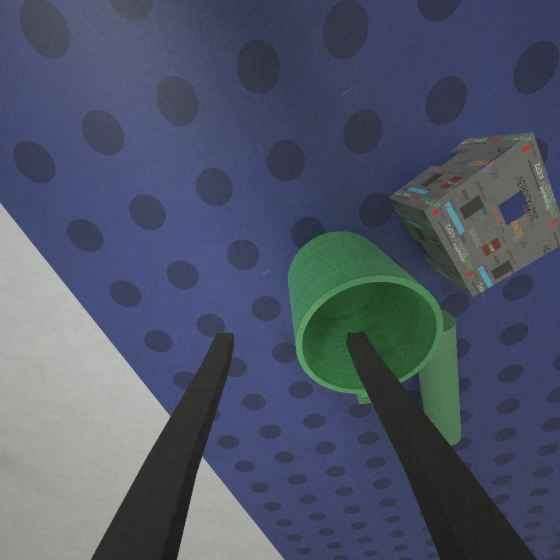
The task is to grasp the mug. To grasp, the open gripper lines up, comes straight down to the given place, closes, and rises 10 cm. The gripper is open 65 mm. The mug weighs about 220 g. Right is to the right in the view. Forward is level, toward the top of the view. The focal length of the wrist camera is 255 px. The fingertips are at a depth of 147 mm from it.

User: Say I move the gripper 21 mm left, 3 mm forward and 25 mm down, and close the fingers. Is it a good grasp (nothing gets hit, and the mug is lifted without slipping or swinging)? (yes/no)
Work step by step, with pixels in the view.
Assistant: Open fingertips: (206, 312) and (305, 311)
Their height above the table: 56 mm
Way in: clear.
The fingers overlap it by 29 mm from their tips.
Width at the pads: 2 mm
Once gripped, the pads press on it head-on.
Weight: about 220 g
Center of mass: (347, 305), 41 mm horizontally from the middle of where it's gripped
The pads can hold that.
Answer: yes

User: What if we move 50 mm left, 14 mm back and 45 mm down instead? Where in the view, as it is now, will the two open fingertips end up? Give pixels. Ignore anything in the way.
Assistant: (176, 316) and (263, 316)

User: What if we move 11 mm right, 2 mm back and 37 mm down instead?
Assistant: (257, 308) and (348, 308)

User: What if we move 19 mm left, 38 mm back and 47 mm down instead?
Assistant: (222, 340) and (303, 339)

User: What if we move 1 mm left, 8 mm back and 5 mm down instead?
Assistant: (234, 344) and (341, 343)
